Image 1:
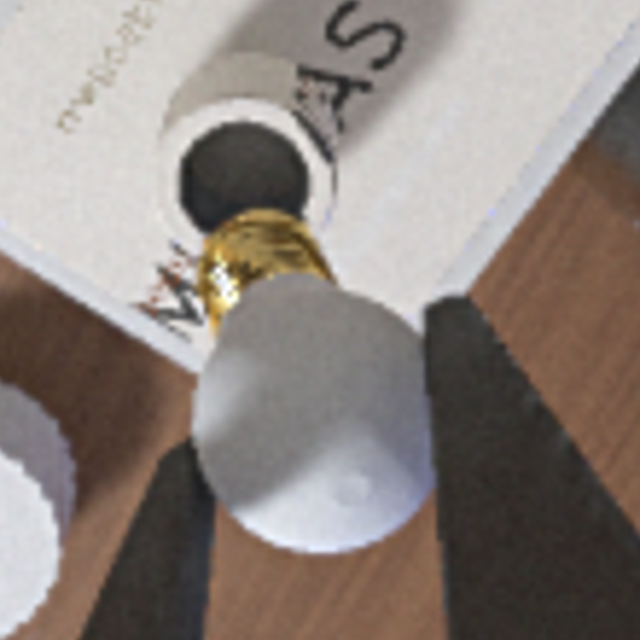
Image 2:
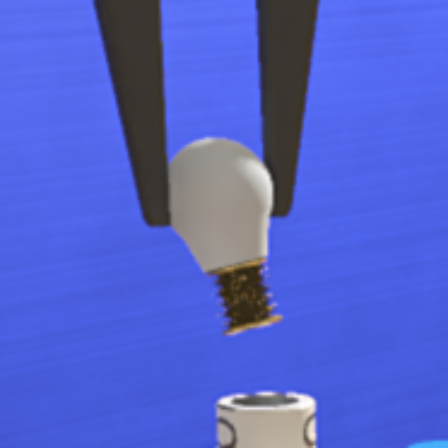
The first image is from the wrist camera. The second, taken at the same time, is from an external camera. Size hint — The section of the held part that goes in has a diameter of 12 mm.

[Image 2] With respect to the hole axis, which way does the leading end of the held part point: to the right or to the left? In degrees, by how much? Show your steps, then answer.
Leading end at (253, 327)
30 mm back along its center line: (209, 166)
If it were straight, that would be at (246, 162)
The difference has a component of 37.4 px to the left
At about 5.56 px/mm, that's 37.4 / 5.56 = 6.7 mm
Its rear end leans asin(6.7 / 30) = 13° that way, so its leading end points to the right
Final answer: Right, 13°

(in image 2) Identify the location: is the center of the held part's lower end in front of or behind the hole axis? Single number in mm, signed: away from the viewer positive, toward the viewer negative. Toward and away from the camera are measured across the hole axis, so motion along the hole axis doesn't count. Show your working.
Image 2: leading end at (253, 327), hole at (264, 401)
Image 1: leading end at (258, 267), hole at (243, 184)
Let g be the gap along the axis, d the offset away from image 2's camera, and s the offset to the right in image 2
s ≈ -1.6 mm
In image 2 it looks 13.4 mm out along the axis: 0.98 g + 0.17 d = 13.4
In image 1 it looks 7.2 mm out along the axis: 0.35 g + 0.92 d + 0.19 s = 7.2
Solving: g = 13.1 mm, d = 3.2 mm
Final answer: 3.2

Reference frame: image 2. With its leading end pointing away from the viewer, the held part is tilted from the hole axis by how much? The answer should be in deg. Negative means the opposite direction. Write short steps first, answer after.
If it were straight, the held part would be seen about 81° from end-on
It's seen about 89° from end-on
Its rear end leans 89 - 81 = 8° away from the viewer, so its leading end points toward the viewer
Final answer: -8

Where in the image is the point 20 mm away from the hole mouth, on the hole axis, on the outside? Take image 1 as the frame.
(233, 266)

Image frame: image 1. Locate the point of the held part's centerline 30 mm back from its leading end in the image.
(336, 454)

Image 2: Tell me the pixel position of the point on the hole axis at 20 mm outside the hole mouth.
(260, 292)

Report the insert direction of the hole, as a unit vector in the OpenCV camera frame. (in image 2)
[0.01, 0.96, 0.27]

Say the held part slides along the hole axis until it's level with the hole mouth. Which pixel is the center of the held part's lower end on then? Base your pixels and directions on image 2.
(255, 398)

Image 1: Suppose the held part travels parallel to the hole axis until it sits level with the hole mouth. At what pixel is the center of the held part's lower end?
(263, 214)

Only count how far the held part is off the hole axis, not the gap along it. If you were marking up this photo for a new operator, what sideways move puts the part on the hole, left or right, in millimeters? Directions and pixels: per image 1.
Left, 2.2 mm

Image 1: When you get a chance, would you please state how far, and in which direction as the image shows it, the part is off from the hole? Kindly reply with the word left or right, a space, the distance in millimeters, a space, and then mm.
right 2.2 mm
